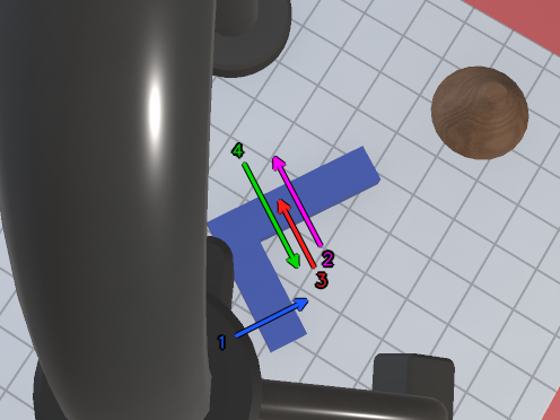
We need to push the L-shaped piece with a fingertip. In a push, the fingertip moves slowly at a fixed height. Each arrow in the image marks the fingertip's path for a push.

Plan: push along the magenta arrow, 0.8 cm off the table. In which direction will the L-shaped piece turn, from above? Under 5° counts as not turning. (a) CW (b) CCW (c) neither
b
